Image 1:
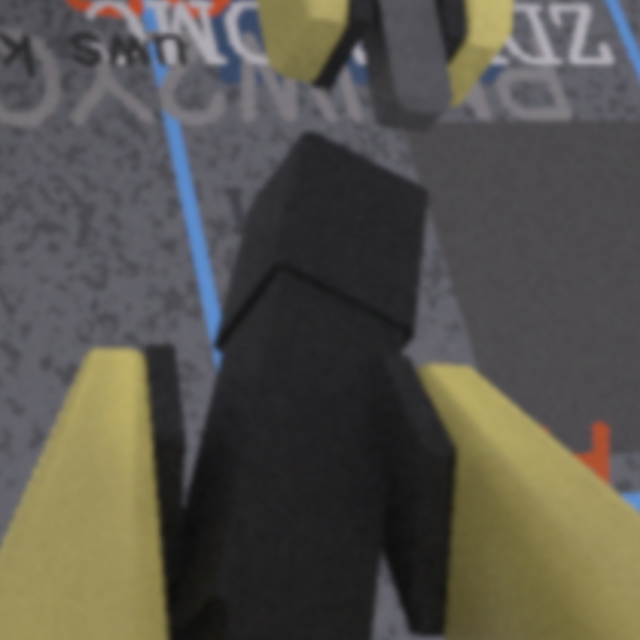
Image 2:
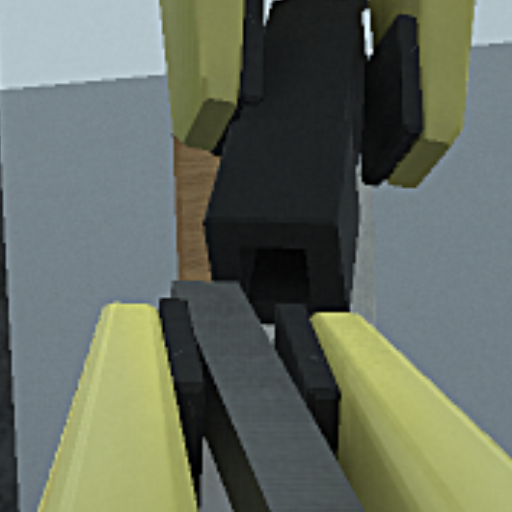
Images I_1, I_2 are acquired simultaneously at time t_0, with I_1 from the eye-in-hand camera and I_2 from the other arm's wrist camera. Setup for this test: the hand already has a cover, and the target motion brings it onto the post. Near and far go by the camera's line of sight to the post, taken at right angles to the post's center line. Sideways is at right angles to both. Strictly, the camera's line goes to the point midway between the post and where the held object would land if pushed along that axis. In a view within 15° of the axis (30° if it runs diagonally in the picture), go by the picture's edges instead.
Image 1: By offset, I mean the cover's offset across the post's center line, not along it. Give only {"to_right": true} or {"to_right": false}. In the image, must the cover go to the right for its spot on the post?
{"to_right": true}
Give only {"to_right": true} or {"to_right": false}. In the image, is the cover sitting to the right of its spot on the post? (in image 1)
{"to_right": false}
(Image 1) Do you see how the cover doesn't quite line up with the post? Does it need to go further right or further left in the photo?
It needs to go further right.
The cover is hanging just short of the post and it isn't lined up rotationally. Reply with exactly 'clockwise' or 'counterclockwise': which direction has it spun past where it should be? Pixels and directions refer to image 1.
clockwise
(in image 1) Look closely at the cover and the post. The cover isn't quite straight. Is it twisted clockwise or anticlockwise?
clockwise
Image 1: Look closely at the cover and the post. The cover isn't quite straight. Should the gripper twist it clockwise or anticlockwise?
anticlockwise
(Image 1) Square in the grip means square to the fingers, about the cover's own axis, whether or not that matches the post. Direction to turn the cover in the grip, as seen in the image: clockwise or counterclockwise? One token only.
counterclockwise
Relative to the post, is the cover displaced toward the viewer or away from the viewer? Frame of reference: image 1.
Toward the viewer
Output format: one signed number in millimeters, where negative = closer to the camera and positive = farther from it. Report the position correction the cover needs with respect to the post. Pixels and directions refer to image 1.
2.8
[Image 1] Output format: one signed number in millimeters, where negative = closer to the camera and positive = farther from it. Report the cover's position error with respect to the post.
-2.8
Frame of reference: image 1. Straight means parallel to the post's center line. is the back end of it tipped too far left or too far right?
left
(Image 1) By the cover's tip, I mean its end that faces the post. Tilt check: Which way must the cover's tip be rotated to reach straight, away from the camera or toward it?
The tip must be rotated 24° toward the camera.
